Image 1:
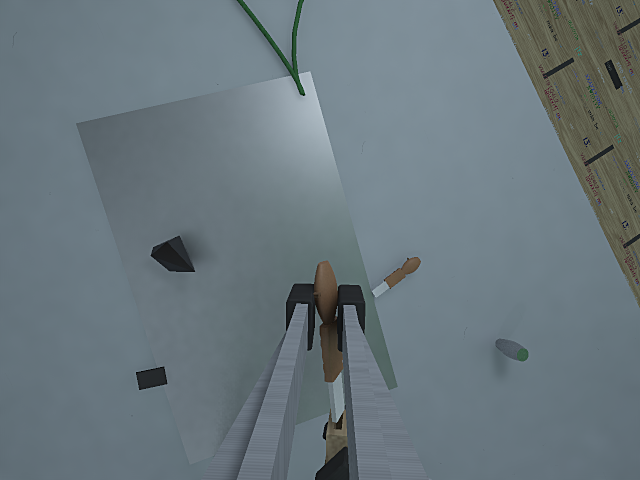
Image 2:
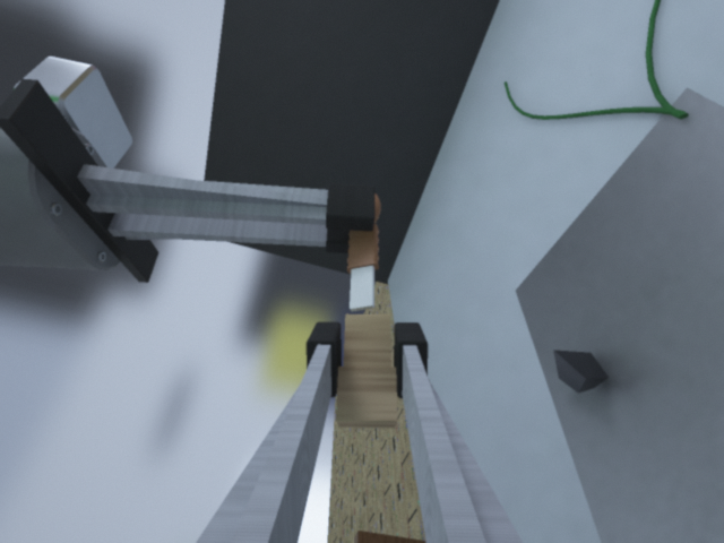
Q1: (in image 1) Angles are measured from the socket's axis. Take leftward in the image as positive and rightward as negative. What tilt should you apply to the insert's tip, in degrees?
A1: 6°
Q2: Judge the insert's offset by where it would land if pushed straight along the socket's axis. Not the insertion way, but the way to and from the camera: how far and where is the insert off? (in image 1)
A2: 2 mm too close to the camera
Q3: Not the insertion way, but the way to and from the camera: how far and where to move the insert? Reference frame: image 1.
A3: 2 mm farther from the camera
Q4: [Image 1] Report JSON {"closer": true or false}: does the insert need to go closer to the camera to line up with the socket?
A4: {"closer": false}
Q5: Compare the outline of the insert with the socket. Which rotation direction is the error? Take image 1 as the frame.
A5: Clockwise
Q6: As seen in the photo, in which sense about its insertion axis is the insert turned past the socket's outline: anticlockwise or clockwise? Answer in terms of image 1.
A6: clockwise
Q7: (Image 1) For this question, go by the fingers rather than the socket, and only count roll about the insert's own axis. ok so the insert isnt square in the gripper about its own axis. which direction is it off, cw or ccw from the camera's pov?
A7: cw
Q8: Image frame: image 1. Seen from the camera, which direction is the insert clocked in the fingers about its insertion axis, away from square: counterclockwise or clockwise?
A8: clockwise
